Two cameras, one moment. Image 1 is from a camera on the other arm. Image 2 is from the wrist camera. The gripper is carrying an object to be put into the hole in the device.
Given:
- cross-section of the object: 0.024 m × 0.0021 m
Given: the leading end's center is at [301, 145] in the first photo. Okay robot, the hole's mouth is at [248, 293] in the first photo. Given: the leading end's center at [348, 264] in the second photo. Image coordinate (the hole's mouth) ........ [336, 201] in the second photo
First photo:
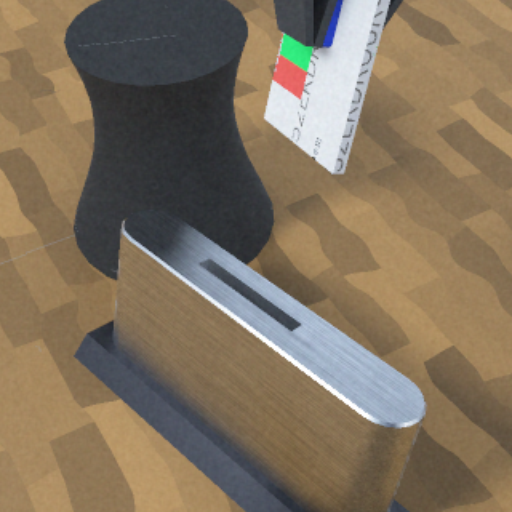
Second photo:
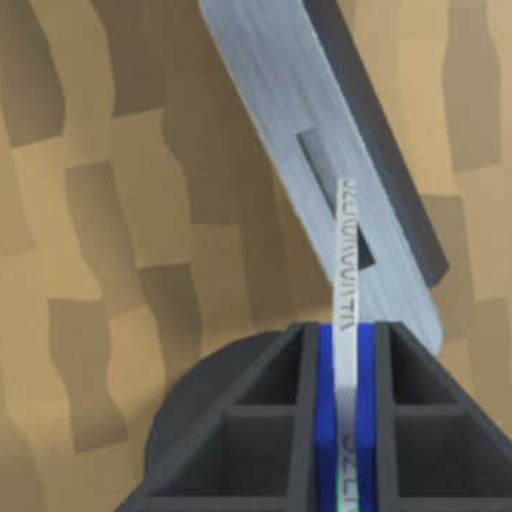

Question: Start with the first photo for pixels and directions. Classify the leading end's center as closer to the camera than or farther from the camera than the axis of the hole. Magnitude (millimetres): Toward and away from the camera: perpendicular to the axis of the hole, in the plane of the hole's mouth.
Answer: 2.8 mm closer

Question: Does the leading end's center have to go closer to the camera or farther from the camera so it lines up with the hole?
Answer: Farther

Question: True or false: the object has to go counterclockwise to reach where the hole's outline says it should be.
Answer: True.

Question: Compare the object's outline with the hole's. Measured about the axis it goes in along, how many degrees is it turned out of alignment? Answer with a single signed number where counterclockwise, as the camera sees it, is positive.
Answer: -21 degrees

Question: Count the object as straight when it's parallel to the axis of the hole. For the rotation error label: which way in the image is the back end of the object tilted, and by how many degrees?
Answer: Right, 2°

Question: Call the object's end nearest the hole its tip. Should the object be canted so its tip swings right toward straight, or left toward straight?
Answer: Right

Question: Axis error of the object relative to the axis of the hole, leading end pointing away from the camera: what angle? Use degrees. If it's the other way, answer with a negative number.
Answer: -10

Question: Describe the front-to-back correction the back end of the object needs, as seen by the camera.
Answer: Leaning toward the camera
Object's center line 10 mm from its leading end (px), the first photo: [315, 89]
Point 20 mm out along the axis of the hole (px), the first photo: [264, 208]
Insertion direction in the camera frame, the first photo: [-0.13, 0.81, 0.57]
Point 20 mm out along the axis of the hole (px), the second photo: [351, 250]
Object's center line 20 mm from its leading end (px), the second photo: [347, 358]
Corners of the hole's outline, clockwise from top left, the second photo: [294, 134], [314, 126], [376, 263], [358, 271]
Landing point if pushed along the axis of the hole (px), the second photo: [322, 173]
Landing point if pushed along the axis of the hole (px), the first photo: [268, 306]

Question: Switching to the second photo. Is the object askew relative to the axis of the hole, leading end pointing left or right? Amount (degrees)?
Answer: 8° right
